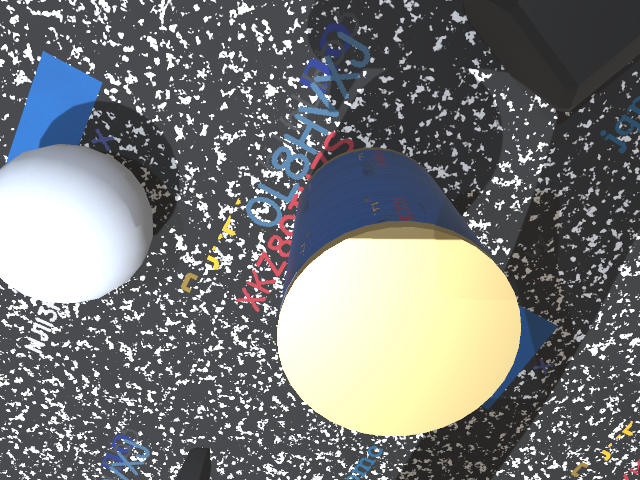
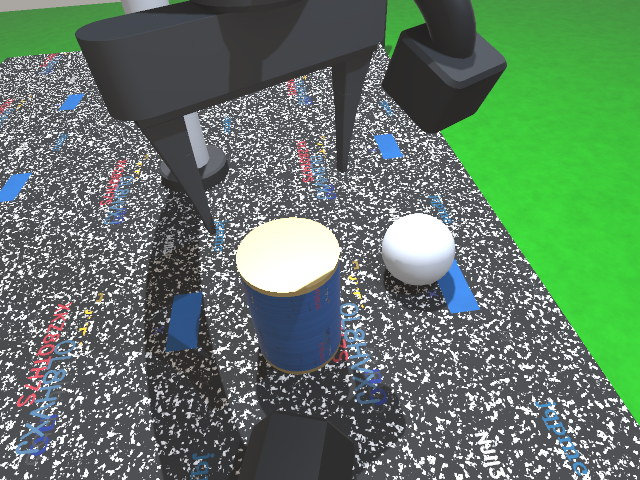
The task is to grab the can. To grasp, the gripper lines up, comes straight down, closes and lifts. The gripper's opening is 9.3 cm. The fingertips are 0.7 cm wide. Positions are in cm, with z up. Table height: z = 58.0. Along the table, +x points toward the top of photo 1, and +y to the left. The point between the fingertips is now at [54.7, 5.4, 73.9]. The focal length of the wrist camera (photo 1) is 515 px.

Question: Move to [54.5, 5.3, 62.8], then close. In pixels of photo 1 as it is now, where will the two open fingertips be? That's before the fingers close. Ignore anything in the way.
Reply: [269, 258] and [492, 260]

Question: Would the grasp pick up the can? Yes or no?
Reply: Yes

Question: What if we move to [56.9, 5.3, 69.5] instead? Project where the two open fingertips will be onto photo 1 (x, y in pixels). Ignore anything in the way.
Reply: [239, 278] and [572, 280]
